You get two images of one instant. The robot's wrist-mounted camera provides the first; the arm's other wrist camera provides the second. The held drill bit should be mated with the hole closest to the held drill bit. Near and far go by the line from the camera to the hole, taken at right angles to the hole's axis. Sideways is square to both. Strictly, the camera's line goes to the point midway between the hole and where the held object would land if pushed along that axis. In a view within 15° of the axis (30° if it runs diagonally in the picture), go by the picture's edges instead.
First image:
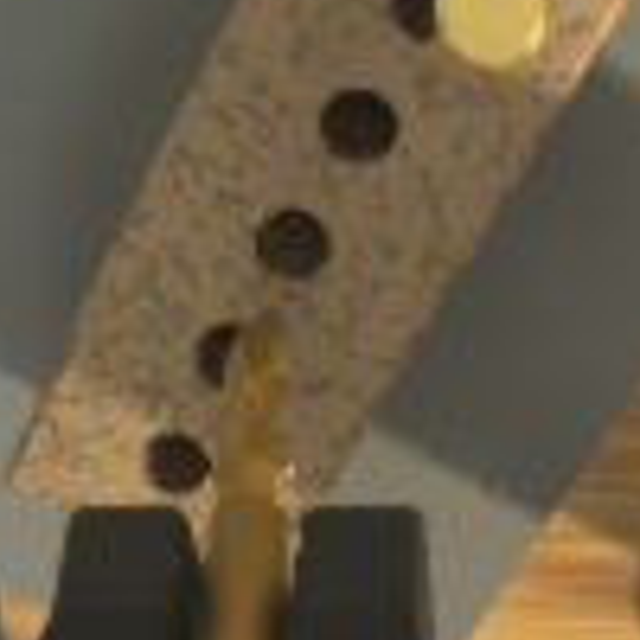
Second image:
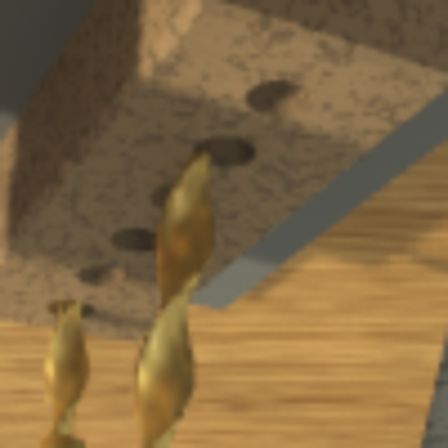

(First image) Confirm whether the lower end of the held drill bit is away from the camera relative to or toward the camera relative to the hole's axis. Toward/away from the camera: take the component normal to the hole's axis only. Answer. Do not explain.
Toward
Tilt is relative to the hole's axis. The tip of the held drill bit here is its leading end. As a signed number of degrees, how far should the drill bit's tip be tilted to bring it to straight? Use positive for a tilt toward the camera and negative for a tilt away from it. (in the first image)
+2.8°
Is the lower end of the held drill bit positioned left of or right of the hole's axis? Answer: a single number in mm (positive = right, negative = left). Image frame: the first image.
3
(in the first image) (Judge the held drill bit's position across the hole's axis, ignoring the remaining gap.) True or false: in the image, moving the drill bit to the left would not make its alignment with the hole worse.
True
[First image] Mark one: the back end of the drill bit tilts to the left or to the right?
right
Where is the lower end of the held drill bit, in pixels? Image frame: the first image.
[263, 337]
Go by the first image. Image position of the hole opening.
[231, 357]
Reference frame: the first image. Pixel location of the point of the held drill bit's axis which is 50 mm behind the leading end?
[244, 587]
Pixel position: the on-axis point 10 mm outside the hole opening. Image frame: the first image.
[216, 400]
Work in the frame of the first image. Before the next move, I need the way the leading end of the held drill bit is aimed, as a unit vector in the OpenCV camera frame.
[-0.12, -0.49, 0.86]
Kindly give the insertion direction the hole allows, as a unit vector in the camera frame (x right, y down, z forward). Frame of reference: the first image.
[-0.02, -0.51, 0.86]
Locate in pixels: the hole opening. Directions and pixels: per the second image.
[224, 152]
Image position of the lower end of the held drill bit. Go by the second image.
[197, 164]
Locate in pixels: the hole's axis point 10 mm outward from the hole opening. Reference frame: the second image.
[222, 223]
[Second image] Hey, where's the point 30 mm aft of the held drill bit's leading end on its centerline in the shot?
[163, 387]
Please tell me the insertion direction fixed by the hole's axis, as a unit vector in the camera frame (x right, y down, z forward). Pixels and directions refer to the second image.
[-0.01, -0.97, 0.24]
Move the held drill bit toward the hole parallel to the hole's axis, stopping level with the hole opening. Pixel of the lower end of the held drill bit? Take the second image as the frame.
[197, 162]
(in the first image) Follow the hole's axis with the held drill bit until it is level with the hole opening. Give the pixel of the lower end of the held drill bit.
[264, 336]
